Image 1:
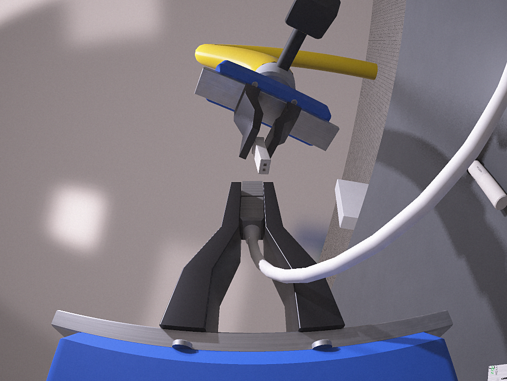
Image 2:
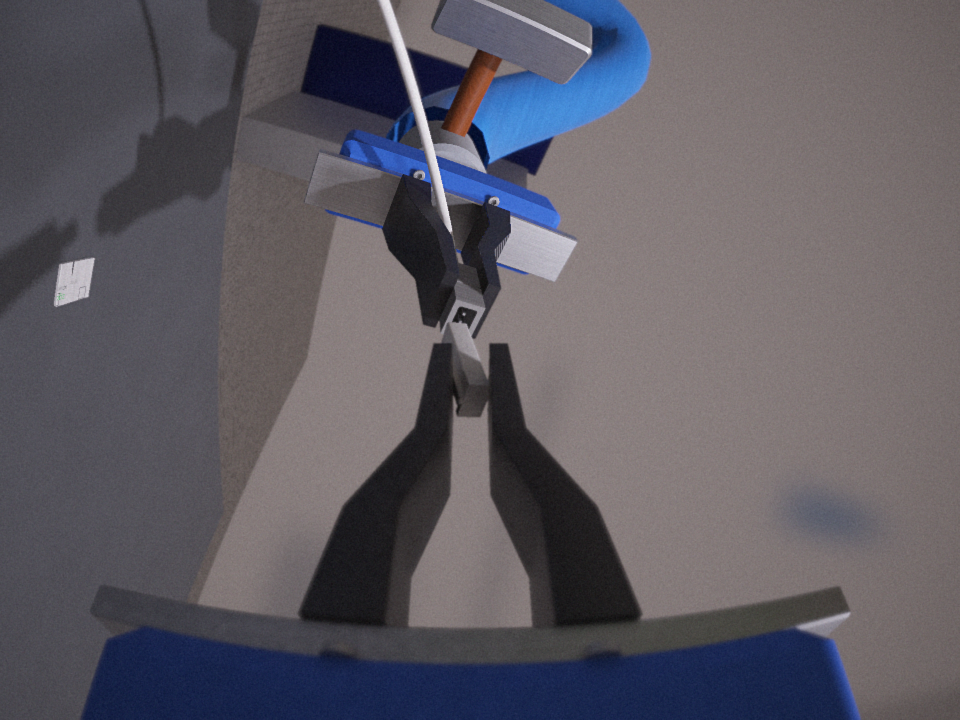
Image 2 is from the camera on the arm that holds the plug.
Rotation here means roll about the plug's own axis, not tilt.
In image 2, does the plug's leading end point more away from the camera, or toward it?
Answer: away
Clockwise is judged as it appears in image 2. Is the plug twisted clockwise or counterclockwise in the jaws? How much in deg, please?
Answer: 16 deg clockwise
